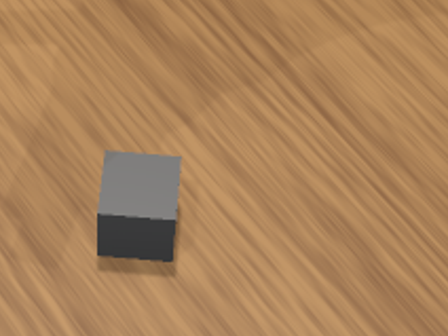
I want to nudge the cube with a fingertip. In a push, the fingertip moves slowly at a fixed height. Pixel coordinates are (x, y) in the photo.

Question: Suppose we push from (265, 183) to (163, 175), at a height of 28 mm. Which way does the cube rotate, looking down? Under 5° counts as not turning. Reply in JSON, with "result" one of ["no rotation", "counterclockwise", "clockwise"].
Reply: {"result": "counterclockwise"}
